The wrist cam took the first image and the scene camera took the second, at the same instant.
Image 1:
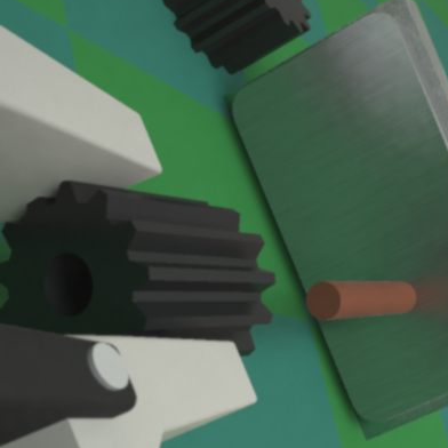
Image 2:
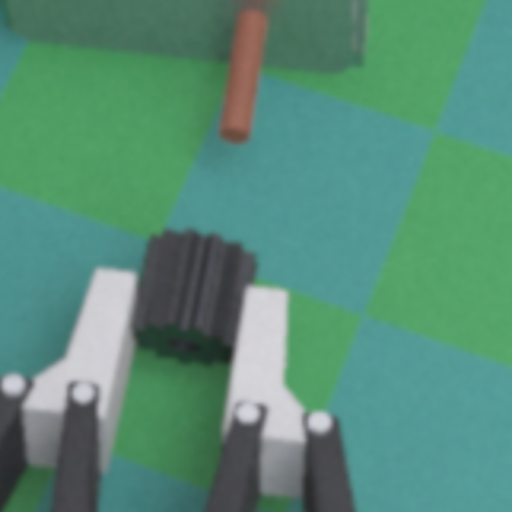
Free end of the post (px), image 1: (323, 300)
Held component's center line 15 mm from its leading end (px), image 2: (190, 313)
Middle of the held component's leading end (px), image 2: (202, 251)
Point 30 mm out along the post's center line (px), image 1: (215, 305)
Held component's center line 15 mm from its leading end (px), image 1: (121, 285)

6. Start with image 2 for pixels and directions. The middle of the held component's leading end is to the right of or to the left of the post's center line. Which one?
Left
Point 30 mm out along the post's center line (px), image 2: (216, 250)

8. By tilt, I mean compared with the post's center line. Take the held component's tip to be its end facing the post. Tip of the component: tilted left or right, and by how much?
Right by 2.2°

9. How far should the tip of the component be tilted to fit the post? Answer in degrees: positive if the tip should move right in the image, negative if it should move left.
-2.2°
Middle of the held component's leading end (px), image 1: (205, 287)
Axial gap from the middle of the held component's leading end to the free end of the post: 30.7 mm

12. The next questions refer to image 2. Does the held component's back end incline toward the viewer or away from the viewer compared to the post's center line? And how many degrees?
3.3 deg away
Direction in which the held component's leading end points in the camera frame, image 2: [0.18, -0.87, 0.47]
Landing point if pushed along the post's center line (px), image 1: (317, 286)
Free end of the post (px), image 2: (234, 135)
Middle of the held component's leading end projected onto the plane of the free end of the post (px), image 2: (221, 134)
